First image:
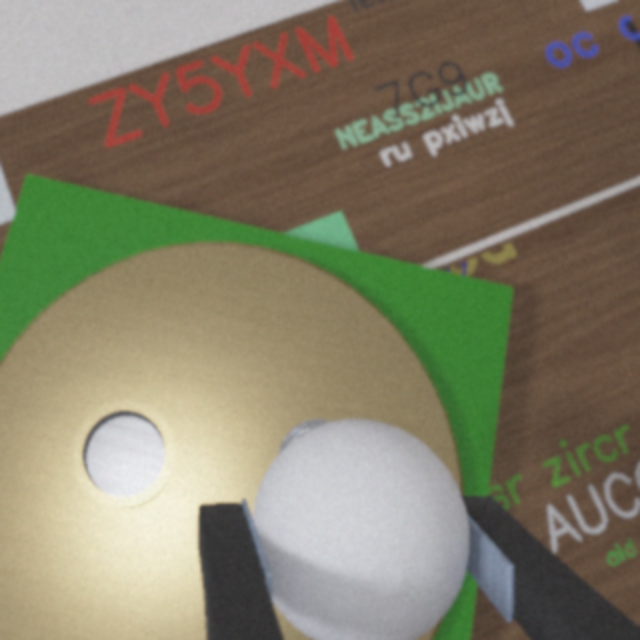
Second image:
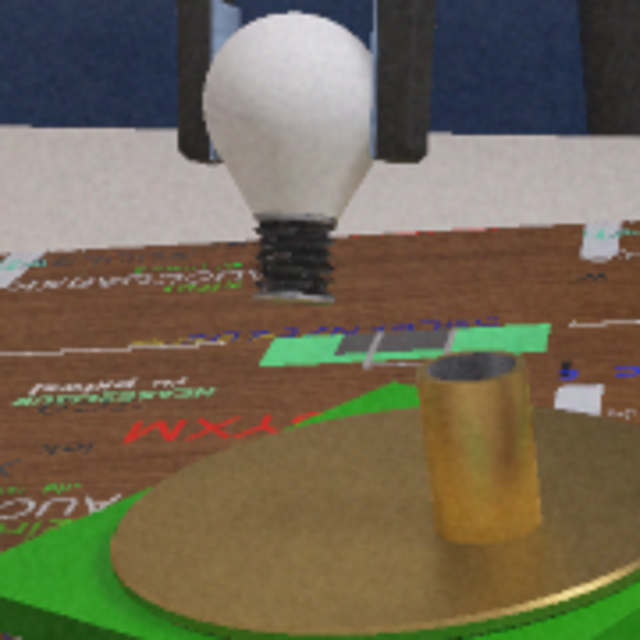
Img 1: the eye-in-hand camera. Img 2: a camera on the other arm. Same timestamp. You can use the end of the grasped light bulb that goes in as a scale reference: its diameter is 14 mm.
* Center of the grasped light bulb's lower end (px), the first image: (316, 458)
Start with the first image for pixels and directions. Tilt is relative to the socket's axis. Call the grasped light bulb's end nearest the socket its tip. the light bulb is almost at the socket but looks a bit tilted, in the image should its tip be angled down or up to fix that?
its tip should be angled down.
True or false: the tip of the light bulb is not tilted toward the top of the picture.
False
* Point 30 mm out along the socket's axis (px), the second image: (451, 181)
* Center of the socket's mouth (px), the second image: (471, 366)
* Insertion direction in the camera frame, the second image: [0.05, 0.90, 0.42]
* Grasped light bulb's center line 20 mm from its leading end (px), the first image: (341, 501)
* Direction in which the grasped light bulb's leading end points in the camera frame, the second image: [-0.04, 1.00, 0.09]
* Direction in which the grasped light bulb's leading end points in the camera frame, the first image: [-0.11, 0.01, 0.99]
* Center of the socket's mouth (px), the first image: (123, 452)
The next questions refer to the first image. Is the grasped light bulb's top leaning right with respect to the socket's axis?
Yes
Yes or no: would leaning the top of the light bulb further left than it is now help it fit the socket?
yes
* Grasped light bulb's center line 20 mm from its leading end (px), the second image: (296, 180)
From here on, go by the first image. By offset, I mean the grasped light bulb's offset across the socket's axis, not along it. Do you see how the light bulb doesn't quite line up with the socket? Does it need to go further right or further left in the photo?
It needs to go further left.
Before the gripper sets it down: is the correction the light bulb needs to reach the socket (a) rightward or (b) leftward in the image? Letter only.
b
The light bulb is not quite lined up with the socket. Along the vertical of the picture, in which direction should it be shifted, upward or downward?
Upward
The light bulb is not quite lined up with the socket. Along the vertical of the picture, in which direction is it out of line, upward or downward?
Downward
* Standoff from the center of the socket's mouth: 8.2 mm
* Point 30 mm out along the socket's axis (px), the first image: (118, 442)
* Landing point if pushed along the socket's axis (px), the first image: (309, 460)
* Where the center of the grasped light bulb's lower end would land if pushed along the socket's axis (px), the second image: (300, 350)
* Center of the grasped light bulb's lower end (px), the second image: (293, 302)
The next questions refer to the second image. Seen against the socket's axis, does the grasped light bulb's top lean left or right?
Right
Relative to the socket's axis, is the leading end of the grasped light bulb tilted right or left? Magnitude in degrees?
9° left
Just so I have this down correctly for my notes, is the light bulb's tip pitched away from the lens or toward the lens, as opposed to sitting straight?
Toward
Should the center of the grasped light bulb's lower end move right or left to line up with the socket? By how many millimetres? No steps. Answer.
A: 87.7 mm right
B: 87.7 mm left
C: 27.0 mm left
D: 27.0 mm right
D
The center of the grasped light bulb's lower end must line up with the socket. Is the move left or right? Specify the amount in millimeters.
27.0 mm right
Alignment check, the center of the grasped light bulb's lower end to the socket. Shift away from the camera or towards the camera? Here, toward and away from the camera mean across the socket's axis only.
Towards
